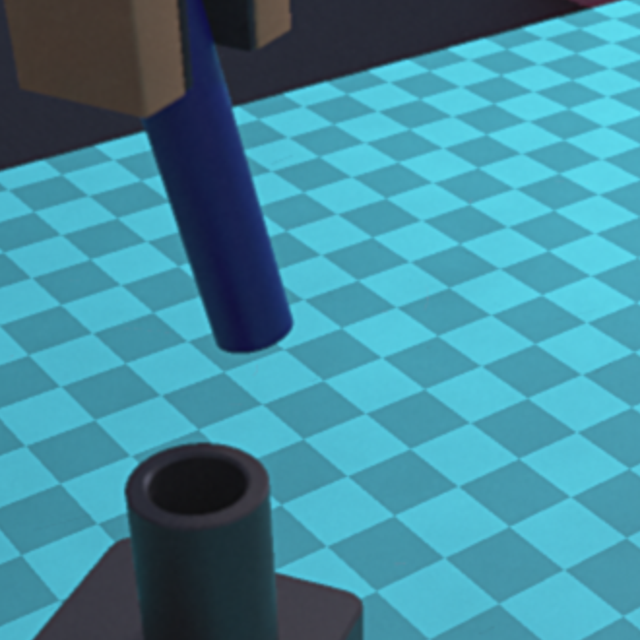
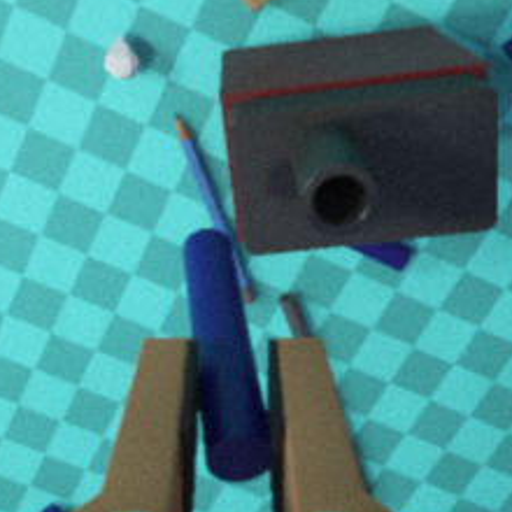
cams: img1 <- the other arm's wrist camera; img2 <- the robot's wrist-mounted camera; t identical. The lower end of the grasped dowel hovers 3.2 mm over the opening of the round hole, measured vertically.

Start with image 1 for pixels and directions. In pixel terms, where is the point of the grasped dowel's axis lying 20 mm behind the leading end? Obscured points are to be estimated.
(222, 228)

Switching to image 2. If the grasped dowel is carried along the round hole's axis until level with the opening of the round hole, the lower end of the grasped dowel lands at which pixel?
(207, 243)

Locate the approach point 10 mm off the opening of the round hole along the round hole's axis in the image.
(346, 215)

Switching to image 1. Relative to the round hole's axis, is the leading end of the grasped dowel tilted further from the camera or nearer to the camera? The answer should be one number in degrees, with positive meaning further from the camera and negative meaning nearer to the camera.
0

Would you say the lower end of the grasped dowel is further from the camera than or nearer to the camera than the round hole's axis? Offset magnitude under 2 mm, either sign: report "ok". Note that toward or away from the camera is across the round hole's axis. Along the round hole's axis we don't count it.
Further

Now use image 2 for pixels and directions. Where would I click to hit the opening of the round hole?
(340, 201)

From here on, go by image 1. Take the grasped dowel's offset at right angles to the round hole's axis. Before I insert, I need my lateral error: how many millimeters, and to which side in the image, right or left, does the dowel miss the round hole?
11 mm, right

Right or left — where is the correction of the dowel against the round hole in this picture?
Left

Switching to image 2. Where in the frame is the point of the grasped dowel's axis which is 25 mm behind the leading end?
(216, 305)

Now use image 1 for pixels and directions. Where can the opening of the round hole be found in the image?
(197, 482)

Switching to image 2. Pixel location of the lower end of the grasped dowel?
(207, 248)

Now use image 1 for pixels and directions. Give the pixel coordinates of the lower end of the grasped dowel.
(254, 330)

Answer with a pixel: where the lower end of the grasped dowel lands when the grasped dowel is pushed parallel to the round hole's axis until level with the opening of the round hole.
(255, 346)

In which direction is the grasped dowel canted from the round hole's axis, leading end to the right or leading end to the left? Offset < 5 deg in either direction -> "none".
Right
